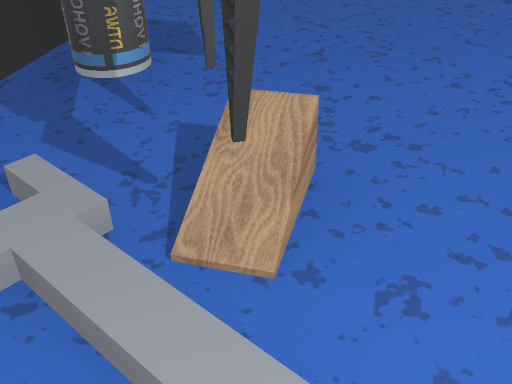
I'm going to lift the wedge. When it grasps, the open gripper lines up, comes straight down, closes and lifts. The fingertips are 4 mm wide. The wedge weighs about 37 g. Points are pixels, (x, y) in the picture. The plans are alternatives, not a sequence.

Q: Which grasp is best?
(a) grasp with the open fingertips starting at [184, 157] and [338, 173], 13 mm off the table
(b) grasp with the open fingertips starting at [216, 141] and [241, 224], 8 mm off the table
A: (a)
